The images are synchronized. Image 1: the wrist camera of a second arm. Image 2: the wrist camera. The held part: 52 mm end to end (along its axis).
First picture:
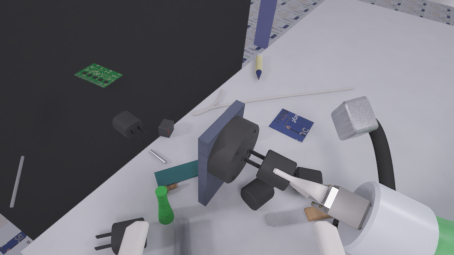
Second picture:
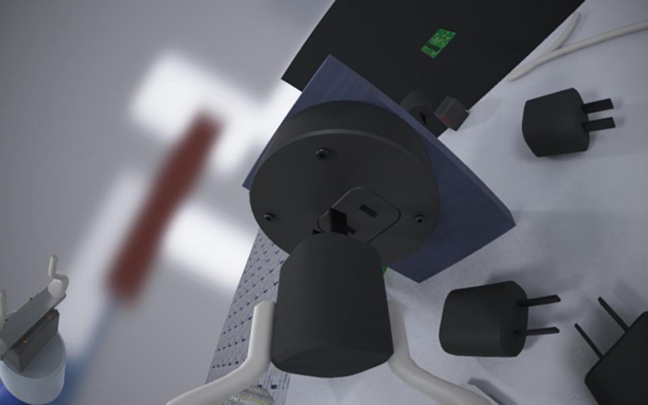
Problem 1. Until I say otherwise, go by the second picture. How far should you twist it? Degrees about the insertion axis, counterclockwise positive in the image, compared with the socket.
-4.4
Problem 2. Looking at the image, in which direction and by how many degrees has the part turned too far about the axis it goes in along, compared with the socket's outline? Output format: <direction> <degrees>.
counterclockwise 4.4
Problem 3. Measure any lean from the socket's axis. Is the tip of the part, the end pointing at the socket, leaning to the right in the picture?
No
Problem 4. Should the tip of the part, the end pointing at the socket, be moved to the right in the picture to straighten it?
Yes
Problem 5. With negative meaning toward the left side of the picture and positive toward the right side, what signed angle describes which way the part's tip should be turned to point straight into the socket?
+7.7°
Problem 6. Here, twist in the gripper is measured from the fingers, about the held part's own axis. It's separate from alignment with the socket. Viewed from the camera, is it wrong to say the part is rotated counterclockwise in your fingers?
Yes
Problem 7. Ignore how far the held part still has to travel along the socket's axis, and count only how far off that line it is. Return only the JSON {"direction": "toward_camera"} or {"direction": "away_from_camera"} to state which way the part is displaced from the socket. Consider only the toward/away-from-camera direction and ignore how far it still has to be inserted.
{"direction": "toward_camera"}
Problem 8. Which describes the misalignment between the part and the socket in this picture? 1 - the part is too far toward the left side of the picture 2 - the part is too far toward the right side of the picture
1
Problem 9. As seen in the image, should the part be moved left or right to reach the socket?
Right
